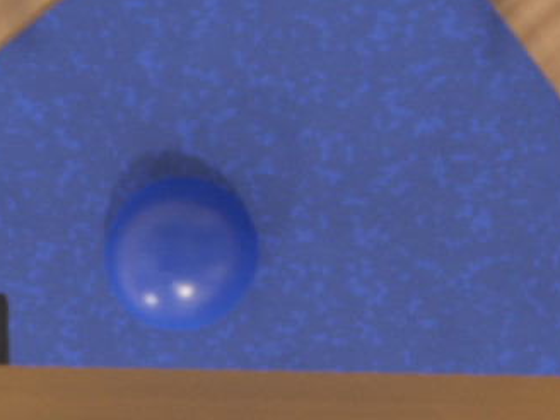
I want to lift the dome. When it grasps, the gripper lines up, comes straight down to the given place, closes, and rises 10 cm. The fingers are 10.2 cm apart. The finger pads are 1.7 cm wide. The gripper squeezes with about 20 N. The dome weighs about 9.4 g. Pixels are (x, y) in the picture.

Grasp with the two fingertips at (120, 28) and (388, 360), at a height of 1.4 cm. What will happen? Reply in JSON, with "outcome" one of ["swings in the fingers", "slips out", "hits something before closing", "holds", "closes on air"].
{"outcome": "closes on air"}
